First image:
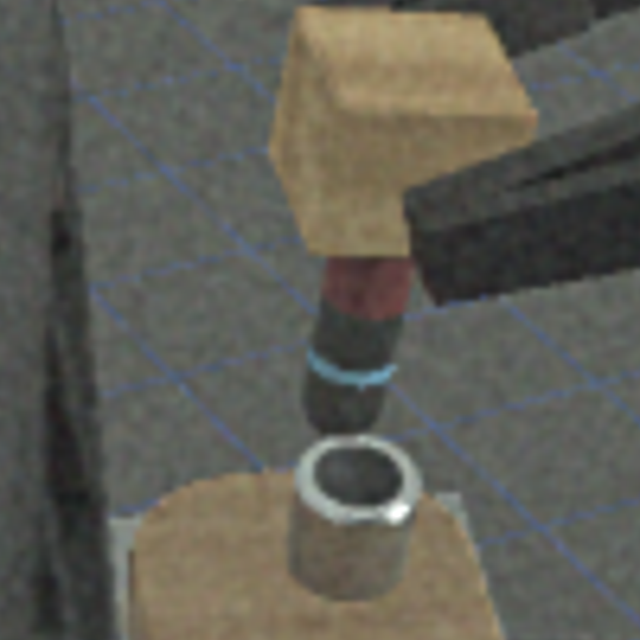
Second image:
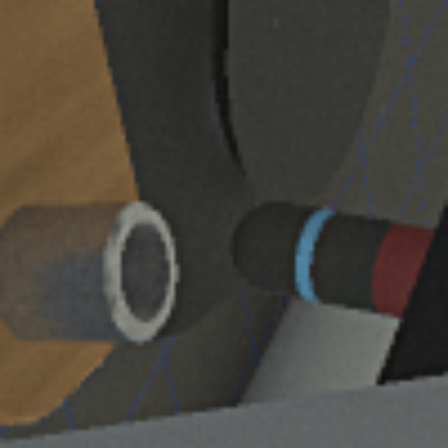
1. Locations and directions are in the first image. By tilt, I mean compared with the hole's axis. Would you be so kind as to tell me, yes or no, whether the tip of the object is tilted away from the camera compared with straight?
No
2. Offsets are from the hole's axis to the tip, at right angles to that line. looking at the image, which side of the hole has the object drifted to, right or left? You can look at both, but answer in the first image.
left
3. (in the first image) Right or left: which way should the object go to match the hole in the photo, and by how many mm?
Right, 2.2 mm
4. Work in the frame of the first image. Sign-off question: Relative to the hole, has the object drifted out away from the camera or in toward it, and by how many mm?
In toward the camera, 1.8 mm
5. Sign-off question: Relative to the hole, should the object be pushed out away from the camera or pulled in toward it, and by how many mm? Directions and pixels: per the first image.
Out away from the camera, 1.8 mm
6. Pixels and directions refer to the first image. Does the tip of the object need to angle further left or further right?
Further right
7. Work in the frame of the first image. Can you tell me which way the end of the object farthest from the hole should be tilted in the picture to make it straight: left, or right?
Left
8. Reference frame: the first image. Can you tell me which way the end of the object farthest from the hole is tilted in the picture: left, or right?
Right
